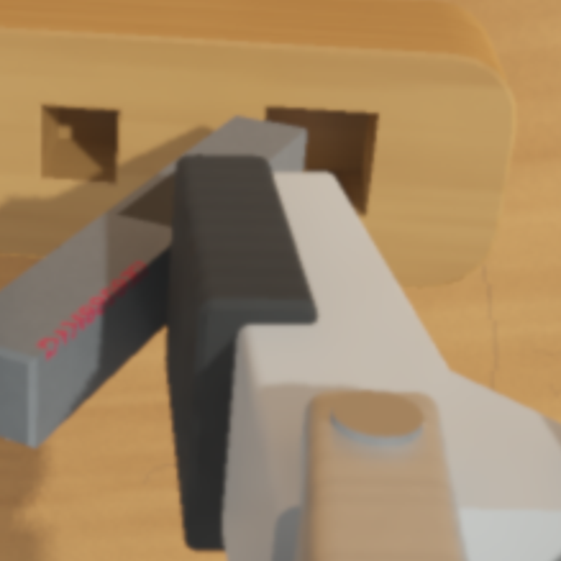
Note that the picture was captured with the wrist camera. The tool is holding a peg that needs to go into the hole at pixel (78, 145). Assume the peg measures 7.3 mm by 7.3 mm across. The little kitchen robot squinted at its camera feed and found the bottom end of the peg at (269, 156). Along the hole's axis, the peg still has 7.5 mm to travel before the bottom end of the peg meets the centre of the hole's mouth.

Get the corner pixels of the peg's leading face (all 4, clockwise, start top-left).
(241, 119), (303, 131), (297, 193), (236, 180)

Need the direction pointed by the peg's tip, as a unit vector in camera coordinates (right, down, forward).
[0.49, -0.39, 0.78]

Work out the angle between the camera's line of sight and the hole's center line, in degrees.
22 degrees

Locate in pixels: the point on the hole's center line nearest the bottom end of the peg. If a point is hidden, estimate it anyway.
(68, 171)

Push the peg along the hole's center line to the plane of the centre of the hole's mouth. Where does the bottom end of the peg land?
(271, 129)

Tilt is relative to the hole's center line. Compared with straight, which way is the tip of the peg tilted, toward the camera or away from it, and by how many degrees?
Toward the camera, 4°

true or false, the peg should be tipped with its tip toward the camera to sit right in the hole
false

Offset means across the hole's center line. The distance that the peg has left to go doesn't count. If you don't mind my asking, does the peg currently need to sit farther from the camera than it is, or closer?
farther

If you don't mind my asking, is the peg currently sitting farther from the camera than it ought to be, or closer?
closer

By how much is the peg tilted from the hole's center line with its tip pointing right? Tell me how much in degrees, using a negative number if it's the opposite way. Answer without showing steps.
20
